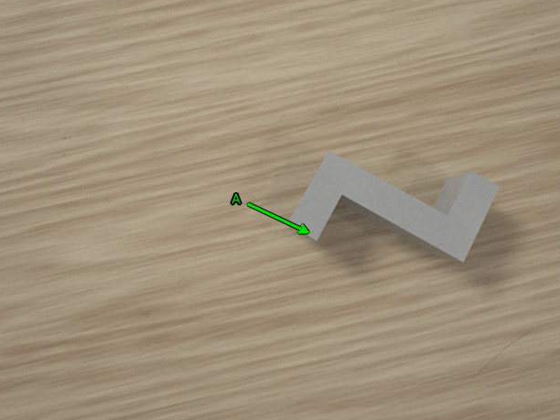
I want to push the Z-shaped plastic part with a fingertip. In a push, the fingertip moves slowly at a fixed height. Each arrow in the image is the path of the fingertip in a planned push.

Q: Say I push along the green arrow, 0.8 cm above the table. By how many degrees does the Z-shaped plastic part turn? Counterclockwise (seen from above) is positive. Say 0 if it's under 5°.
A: 9
